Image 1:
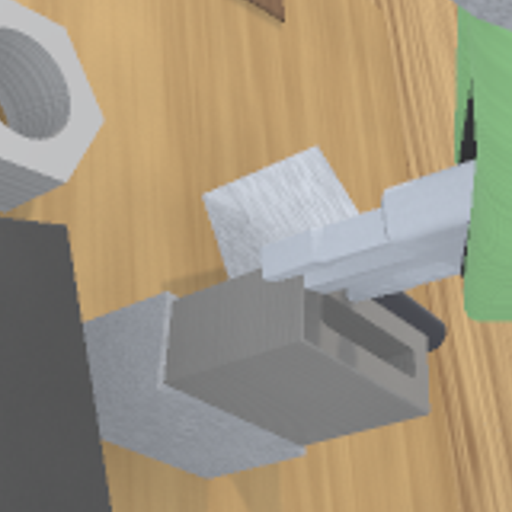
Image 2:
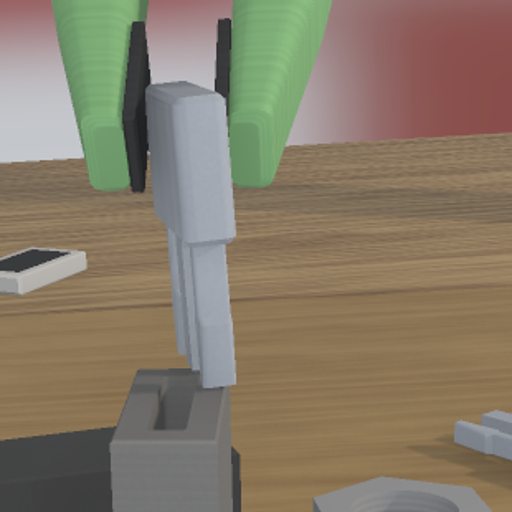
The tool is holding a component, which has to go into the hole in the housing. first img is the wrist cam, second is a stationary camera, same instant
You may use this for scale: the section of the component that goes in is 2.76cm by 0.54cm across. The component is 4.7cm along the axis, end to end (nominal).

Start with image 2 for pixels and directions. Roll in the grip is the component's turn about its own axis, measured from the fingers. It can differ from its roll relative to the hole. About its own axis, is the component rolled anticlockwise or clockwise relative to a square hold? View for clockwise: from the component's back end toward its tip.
Anticlockwise
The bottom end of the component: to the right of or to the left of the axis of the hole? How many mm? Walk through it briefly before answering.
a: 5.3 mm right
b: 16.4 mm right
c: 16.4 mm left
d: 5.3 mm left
Tip at (205, 367), hole at (173, 401)
Gap along the axis ≈ 0.5 mm
Pushed straight in, it lands at (205, 370)
Its miss has a component of 32.6 px to the right
Scale that way ≈ 6.14 px/mm
Offset = 32.6 / 6.14 = 5.3 mm
Answer: a
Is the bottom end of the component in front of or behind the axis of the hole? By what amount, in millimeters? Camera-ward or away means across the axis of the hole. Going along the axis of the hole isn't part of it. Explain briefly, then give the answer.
Image 2: tip at (205, 367), hole at (173, 401)
Image 1: tip at (311, 275), hole at (371, 337)
Let g be the gap along the axis, d the offset away from image 2's camera, and s the offset to the right in image 2
s ≈ 5.3 mm
In image 2 it looks 5.7 mm out along the axis: 0.95 g + 0.3 d = 5.7
In image 1 it looks -6.3 mm out along the axis: 0.86 g - 0.46 d + 0.22 s = -6.3
Solving: g = 0.5 mm, d = 17.3 mm
Answer: 17.3 mm behind
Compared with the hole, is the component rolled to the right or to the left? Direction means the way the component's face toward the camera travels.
Right
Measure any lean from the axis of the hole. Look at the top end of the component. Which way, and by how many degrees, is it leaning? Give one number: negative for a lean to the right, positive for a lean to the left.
+3°
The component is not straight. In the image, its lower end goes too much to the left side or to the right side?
right
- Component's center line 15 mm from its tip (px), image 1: (389, 252)
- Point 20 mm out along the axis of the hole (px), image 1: (474, 306)
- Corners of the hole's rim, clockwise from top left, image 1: (322, 290), (414, 350), (415, 380), (321, 323)
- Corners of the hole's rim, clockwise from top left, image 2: (163, 376), (198, 376), (186, 430), (146, 430)
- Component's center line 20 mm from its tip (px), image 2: (195, 251)
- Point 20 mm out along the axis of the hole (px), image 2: (169, 277)
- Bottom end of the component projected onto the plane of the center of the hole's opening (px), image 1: (308, 276)
